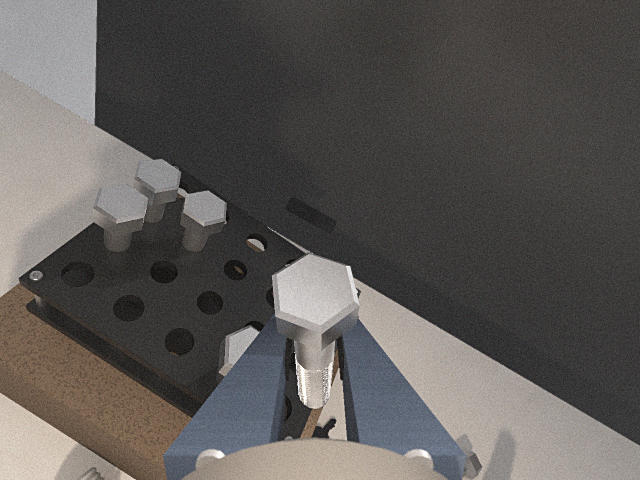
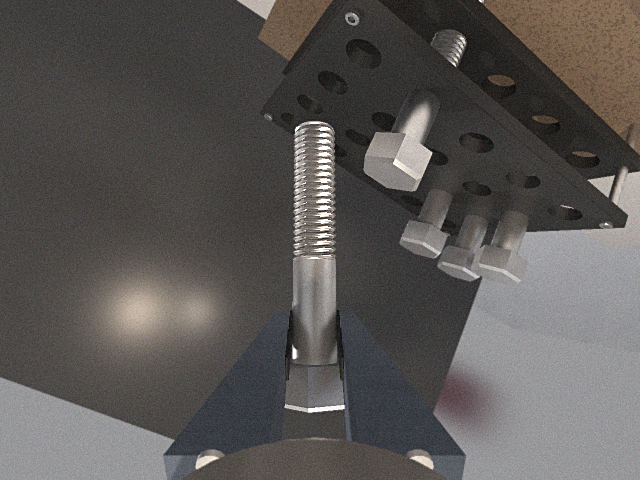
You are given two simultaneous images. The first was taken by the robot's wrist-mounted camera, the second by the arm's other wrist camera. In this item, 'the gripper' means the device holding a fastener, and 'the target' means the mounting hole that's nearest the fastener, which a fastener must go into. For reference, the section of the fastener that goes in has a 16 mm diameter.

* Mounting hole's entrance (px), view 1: (279, 407)
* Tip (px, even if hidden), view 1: (314, 392)
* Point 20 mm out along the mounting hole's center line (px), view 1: (292, 398)
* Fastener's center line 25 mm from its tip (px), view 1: (314, 375)
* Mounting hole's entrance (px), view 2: (363, 54)
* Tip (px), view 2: (314, 129)
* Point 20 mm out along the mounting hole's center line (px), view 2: (344, 92)
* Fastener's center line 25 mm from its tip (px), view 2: (314, 190)
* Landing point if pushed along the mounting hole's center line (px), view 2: (356, 47)
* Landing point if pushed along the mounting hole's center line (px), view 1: (284, 412)
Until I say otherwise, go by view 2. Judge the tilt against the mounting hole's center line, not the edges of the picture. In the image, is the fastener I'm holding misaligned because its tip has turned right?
No
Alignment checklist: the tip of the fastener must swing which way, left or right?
right
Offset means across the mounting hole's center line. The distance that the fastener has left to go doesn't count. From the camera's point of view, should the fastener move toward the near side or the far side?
Toward the far side.
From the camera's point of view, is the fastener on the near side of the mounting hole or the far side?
The near side.
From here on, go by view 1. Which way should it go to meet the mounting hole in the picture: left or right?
Left
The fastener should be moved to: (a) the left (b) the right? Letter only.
a
